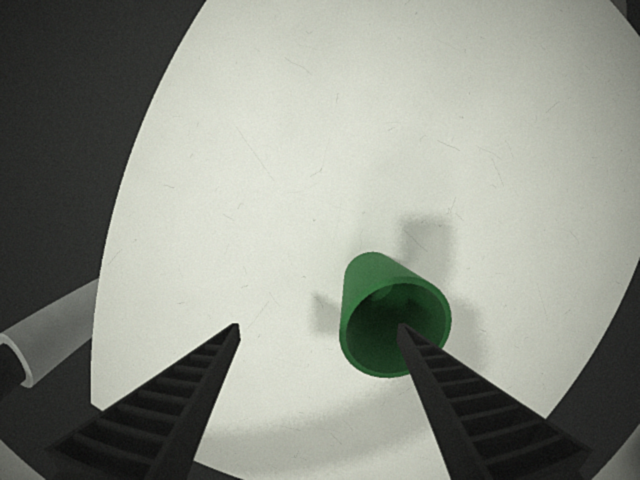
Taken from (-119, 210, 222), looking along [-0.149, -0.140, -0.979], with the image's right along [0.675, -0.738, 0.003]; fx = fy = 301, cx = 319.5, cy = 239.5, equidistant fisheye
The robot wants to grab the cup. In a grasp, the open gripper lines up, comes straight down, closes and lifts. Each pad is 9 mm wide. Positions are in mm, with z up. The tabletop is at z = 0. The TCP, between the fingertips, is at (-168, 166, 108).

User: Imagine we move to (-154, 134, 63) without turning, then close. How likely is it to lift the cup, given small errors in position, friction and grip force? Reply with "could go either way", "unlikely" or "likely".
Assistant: unlikely

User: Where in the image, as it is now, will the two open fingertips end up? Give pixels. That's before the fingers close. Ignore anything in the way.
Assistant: (316, 314) and (429, 311)

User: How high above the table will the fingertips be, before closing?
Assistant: 63 mm

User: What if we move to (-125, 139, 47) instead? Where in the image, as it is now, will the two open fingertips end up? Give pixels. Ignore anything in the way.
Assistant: (342, 264) and (447, 262)

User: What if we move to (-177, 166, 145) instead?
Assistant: (201, 397) and (401, 401)

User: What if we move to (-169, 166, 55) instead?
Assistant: (260, 290) and (375, 290)

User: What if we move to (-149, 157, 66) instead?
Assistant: (291, 285) and (413, 284)

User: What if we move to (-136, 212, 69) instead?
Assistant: (228, 200) and (361, 199)

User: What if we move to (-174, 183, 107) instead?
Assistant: (204, 315) and (360, 319)

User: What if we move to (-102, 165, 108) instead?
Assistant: (346, 222) and (500, 225)
